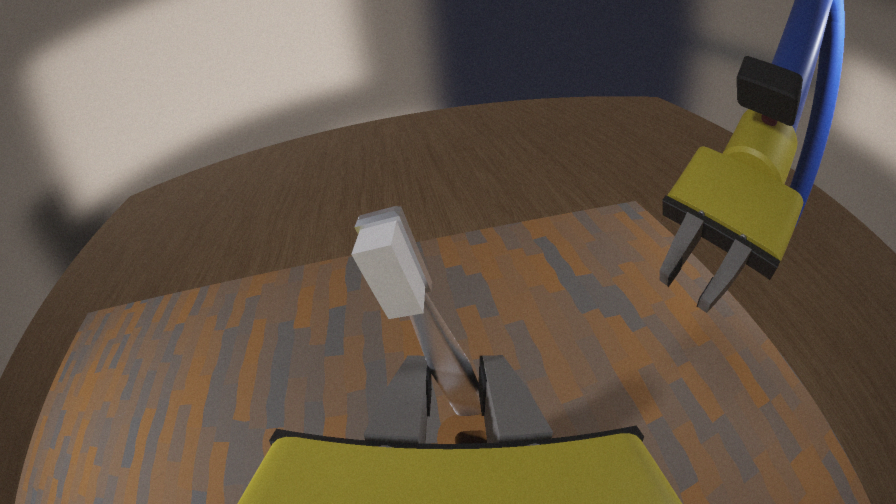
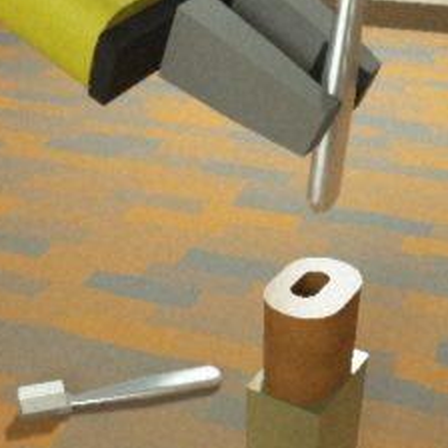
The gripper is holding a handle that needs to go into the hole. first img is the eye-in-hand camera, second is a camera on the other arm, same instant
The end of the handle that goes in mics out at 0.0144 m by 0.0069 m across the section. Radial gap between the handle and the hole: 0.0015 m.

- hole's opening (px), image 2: (310, 283)
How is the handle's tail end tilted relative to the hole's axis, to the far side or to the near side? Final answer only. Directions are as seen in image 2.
far side
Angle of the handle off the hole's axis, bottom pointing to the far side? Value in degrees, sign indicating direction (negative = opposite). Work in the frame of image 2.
-9
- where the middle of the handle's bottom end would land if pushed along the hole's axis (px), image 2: (316, 288)
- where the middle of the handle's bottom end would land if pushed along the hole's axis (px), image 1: (474, 434)
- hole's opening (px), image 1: (472, 439)
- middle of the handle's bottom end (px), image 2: (320, 209)
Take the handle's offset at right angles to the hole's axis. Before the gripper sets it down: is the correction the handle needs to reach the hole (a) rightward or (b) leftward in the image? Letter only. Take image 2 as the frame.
b
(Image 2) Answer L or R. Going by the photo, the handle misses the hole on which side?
R
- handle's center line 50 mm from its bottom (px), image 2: (347, 29)
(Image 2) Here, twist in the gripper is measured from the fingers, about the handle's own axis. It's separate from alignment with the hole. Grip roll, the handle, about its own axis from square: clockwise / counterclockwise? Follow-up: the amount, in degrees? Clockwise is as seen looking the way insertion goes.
0°
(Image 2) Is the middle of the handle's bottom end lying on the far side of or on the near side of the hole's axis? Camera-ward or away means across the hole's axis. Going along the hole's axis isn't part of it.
near side
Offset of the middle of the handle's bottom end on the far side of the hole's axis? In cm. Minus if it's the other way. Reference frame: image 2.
-0.26
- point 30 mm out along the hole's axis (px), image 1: (469, 416)
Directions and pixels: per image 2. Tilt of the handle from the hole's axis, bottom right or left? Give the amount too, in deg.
left, 5°
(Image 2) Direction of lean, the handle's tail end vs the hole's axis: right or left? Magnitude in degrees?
right, 5°
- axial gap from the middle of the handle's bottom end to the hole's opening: 2.87 cm
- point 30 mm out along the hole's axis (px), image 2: (315, 201)
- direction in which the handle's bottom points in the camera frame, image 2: [-0.08, 0.84, 0.54]
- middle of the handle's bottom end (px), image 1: (473, 411)
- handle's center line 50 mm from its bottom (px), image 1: (440, 348)
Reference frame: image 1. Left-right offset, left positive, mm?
-1.6 mm
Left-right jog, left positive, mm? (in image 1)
1.6 mm
